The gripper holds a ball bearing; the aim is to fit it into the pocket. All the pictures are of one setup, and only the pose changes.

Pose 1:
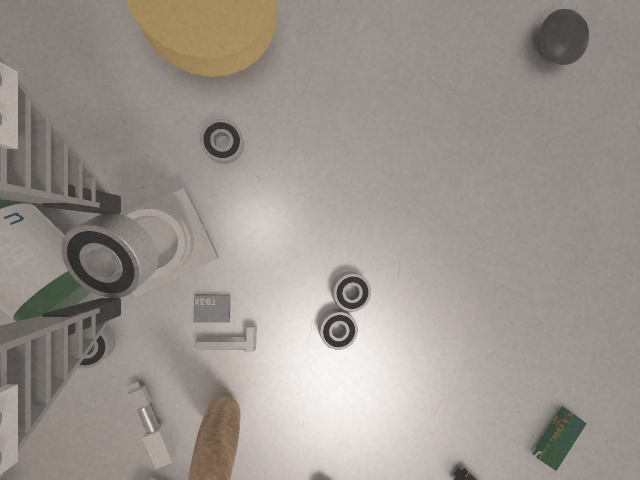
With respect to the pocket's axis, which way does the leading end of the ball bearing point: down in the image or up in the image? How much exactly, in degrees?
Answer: Up, 25 degrees
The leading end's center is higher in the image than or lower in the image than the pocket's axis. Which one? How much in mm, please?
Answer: Lower, 1.9 mm
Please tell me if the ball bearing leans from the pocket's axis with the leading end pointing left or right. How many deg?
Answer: Right, 21 degrees
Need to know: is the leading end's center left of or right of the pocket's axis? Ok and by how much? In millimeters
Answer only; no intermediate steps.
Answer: Right, 1.8 mm
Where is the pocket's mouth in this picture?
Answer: [148, 242]
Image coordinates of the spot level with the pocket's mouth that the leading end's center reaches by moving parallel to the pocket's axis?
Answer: [152, 246]
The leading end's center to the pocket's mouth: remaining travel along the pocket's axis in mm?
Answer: Hard to tell from nearly end-on: roughly 52 to 75 mm. A side view would help.

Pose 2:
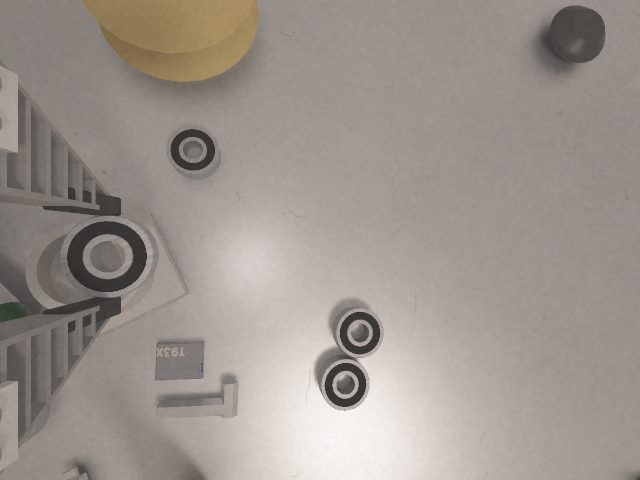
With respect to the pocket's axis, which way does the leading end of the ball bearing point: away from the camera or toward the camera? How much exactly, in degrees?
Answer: Away, 3 degrees
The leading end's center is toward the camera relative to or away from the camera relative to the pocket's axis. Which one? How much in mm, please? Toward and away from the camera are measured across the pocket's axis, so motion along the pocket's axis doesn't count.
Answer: Toward, 14.4 mm
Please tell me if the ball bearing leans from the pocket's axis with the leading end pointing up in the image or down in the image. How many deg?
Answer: Up, 8 degrees
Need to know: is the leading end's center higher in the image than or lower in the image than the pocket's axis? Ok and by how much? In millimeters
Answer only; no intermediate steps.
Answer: Higher, 8.4 mm
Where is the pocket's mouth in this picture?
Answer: [80, 268]
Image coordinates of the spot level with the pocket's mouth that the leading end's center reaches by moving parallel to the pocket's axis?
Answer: [125, 258]
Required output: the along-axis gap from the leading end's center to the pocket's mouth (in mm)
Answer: 12.4 mm

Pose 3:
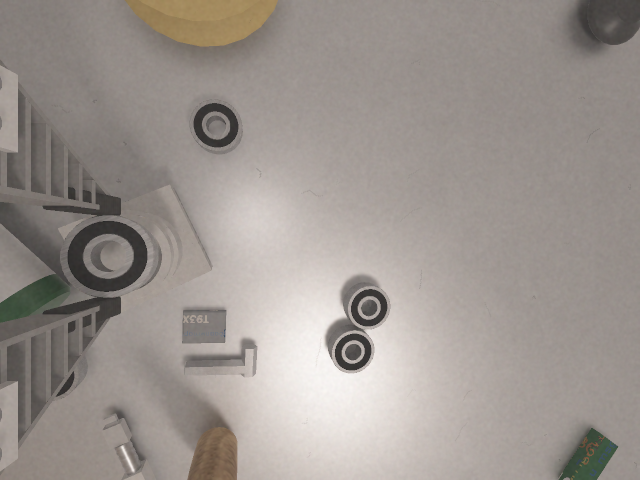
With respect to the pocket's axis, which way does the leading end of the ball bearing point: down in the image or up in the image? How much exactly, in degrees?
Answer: Down, 4 degrees
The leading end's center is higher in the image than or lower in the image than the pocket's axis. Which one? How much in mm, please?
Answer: Higher, 1.9 mm
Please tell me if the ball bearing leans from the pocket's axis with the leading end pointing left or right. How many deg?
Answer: 0 degrees
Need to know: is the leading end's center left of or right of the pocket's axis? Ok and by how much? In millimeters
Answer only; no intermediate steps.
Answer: Right, 1.2 mm
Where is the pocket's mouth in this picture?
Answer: [123, 257]
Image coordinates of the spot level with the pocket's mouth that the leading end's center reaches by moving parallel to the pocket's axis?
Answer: [126, 252]
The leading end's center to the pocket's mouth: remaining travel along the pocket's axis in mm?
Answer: Hard to tell from nearly end-on: roughly 9 to 27 mm. A side view would help.

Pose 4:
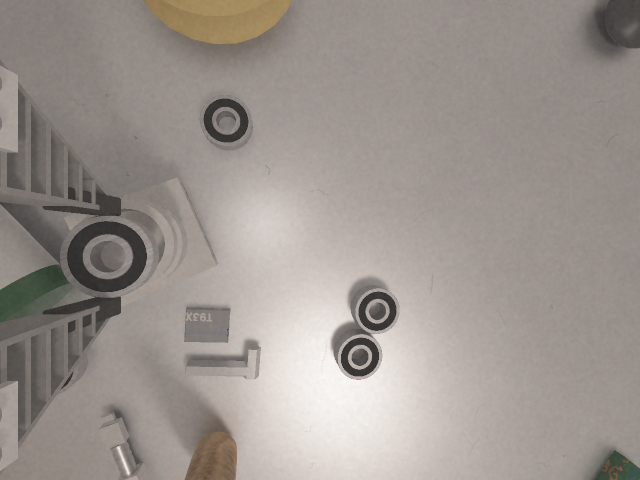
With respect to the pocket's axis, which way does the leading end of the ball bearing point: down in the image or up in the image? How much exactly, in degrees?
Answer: 0 degrees
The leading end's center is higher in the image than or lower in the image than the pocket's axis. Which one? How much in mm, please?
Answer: Lower, 4.0 mm
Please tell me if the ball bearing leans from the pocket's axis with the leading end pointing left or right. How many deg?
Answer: 0 degrees
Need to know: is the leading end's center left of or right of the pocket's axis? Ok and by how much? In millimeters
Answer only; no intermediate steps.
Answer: 0.0 mm
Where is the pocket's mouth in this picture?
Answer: [126, 244]
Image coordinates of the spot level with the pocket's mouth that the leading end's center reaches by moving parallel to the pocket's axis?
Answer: [126, 254]
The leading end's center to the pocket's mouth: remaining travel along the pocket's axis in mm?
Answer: Hard to tell from nearly end-on: roughly 5 to 23 mm. A side view would help.

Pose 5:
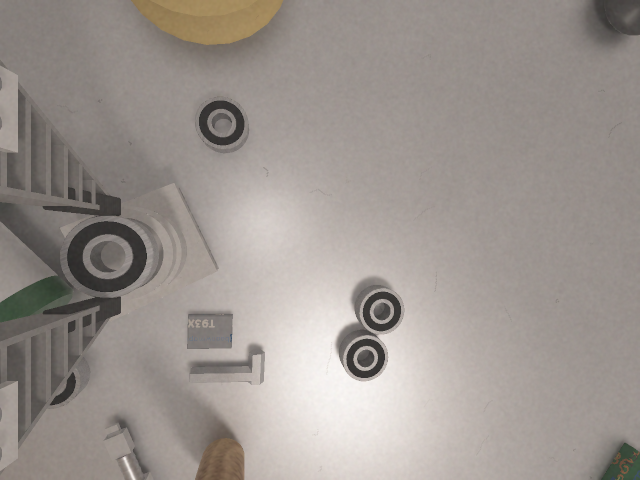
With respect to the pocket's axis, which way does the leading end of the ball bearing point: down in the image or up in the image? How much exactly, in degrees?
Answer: 0 degrees
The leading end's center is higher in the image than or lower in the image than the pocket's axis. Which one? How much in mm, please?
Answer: 0.0 mm
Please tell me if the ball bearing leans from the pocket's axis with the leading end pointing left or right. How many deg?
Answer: 0 degrees
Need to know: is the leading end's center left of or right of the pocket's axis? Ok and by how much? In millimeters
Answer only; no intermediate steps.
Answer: 0.0 mm
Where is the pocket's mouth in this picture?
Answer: [124, 254]
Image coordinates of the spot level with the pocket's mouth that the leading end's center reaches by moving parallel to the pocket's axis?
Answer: [124, 254]
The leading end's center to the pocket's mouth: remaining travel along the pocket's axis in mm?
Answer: Hard to tell from nearly end-on: roughly 2 to 19 mm. A side view would help.

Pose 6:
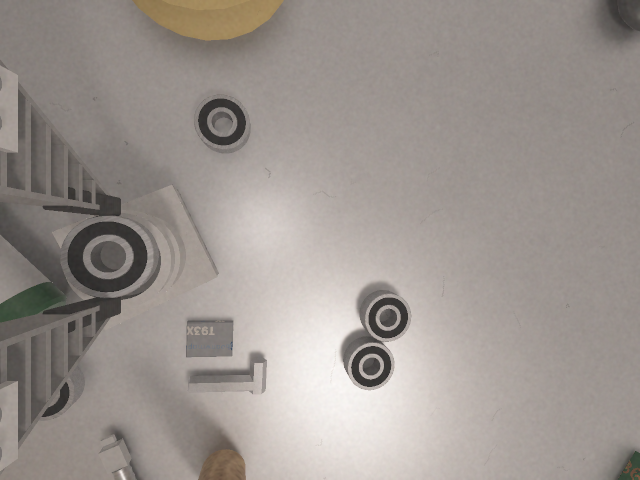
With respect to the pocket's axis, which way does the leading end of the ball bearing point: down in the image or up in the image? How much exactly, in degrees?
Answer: Up, 1 degree
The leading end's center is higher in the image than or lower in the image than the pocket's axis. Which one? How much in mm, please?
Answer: Higher, 2.4 mm
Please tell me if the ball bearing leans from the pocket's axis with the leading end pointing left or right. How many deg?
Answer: Left, 1 degree
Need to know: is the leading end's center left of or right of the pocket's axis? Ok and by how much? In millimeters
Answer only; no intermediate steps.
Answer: Left, 0.5 mm
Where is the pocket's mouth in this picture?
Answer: [119, 261]
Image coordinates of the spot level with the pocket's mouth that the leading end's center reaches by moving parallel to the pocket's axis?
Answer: [117, 255]
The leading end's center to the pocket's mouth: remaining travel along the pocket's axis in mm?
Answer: Hard to tell from nearly end-on: roughly 0 to 10 mm. A side view would help.

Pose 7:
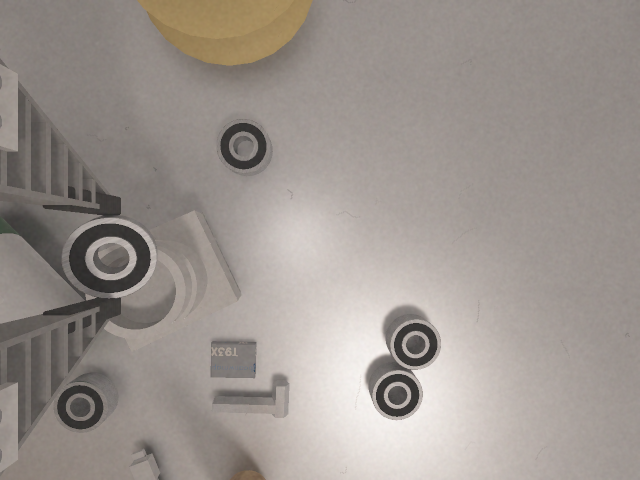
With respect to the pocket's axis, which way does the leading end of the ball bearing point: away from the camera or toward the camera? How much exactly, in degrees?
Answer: Away, 14 degrees
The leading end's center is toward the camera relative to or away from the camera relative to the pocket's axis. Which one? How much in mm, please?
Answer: Away, 2.5 mm
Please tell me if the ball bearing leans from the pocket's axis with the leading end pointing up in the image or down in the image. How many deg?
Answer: Up, 11 degrees
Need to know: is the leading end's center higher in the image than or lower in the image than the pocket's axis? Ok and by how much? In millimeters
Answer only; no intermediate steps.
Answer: Higher, 16.6 mm
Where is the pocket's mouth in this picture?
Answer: [136, 291]
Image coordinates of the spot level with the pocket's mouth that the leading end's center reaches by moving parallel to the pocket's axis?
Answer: [120, 252]
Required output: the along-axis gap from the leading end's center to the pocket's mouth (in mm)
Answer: 4.7 mm

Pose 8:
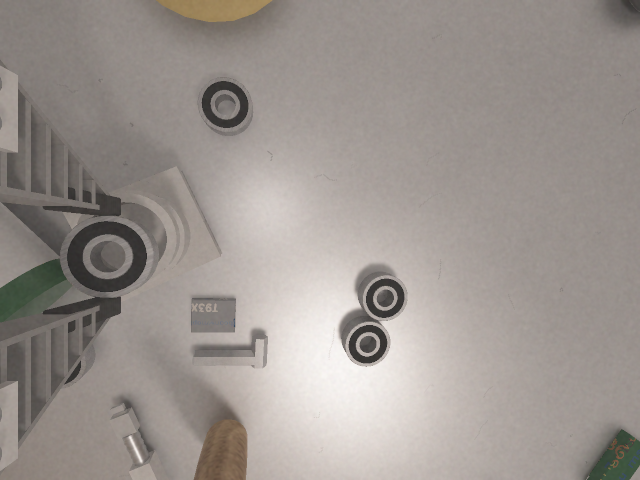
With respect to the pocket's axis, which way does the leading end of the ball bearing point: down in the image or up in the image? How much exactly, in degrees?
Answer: Down, 3 degrees
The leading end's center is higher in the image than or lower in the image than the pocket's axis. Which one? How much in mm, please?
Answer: Lower, 5.8 mm
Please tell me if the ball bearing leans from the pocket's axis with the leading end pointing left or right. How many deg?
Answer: 0 degrees
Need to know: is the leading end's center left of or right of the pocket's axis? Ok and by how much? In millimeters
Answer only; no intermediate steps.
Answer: Left, 1.6 mm
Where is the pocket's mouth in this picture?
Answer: [127, 239]
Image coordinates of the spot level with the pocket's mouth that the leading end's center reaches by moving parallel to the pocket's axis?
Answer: [123, 253]
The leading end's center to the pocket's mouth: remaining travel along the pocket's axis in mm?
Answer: Hard to tell from nearly end-on: roughly 0 to 18 mm. A side view would help.
